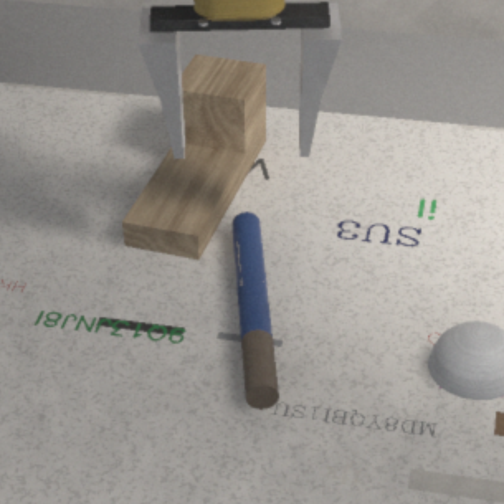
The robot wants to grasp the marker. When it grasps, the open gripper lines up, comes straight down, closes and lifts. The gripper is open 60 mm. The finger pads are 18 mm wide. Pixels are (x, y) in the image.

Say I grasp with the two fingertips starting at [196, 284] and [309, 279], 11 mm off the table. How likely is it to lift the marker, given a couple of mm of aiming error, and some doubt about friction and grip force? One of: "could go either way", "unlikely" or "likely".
could go either way
